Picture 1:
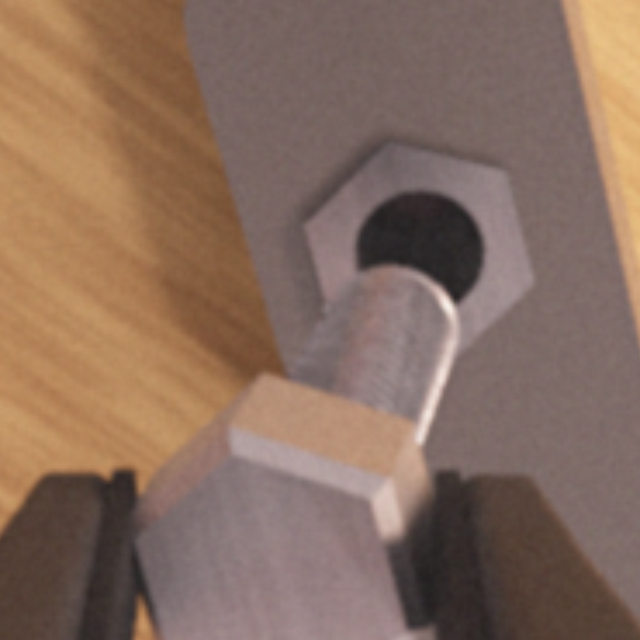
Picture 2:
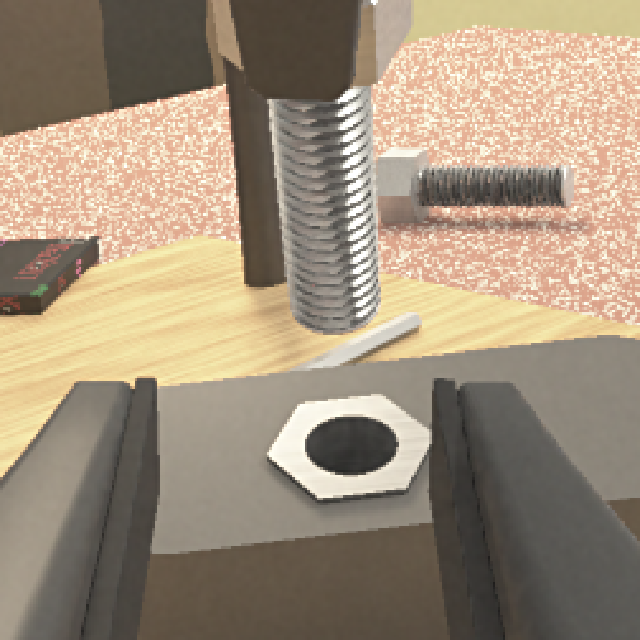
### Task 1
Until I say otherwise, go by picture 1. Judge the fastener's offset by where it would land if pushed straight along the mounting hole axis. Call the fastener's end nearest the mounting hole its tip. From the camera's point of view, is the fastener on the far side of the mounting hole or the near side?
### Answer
The near side
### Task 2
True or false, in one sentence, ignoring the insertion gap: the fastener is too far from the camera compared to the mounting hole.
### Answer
False, it is not too far from the camera.
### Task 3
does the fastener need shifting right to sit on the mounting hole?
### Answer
yes
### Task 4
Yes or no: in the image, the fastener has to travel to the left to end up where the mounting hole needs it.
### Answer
No
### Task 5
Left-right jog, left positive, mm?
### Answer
-3 mm
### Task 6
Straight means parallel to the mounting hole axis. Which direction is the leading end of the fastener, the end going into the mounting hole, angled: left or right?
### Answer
right
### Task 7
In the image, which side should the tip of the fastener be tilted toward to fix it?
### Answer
Left
